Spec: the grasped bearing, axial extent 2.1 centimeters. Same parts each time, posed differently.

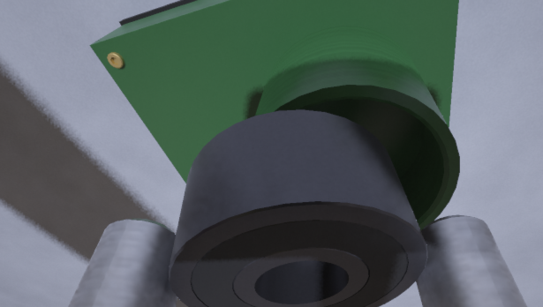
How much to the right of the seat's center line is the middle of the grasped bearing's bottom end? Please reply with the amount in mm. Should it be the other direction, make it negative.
-12.4

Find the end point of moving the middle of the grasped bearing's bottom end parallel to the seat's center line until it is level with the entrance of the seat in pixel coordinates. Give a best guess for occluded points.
(295, 181)

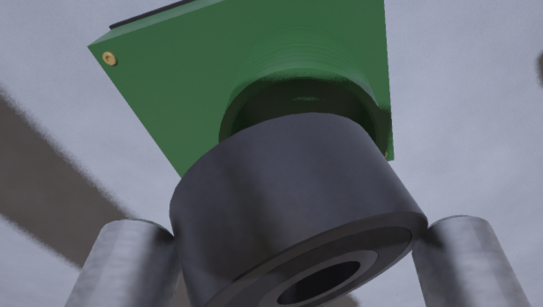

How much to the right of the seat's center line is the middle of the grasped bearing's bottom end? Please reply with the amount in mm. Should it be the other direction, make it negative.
-6.0

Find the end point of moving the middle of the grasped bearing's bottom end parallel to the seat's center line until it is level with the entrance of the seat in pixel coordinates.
(284, 125)

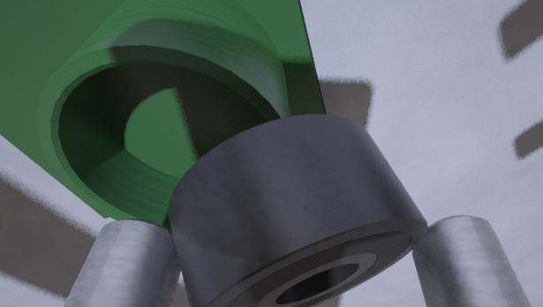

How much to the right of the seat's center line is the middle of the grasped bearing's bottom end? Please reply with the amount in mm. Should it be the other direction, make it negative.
22.3

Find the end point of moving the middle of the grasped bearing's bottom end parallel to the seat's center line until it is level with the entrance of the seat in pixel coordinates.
(278, 171)

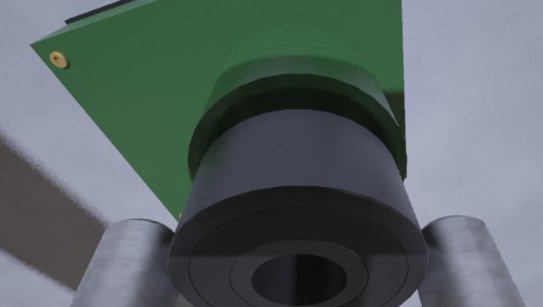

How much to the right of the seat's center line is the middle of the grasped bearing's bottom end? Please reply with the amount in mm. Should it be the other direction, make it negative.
0.0

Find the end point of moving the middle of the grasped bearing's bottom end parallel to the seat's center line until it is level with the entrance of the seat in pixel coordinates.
(298, 182)

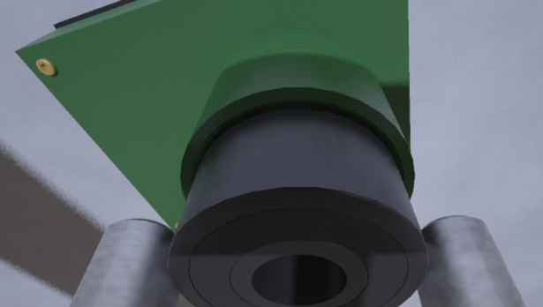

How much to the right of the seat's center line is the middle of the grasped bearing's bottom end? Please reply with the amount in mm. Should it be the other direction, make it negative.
0.0

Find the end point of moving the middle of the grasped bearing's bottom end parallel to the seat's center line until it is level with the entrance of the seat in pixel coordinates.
(298, 199)

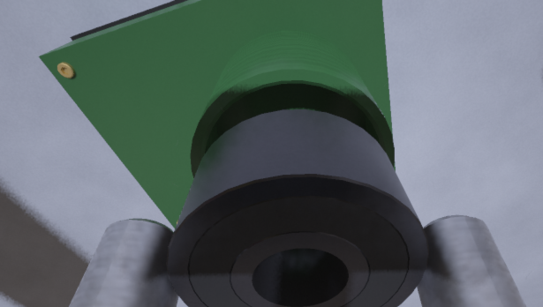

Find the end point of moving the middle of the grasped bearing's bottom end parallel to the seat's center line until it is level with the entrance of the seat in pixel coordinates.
(294, 174)

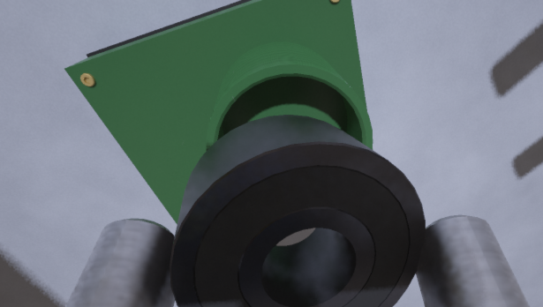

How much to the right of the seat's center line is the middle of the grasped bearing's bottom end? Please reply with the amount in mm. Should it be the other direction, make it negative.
-4.6

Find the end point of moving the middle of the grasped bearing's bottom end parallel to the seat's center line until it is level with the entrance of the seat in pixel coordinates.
(277, 155)

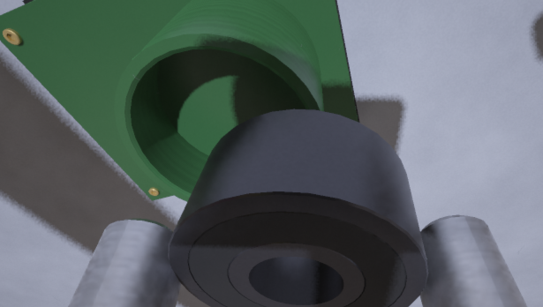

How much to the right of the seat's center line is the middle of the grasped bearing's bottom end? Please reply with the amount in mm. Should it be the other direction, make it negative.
21.1

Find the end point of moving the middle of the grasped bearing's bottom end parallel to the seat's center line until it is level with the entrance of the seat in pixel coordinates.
(304, 155)
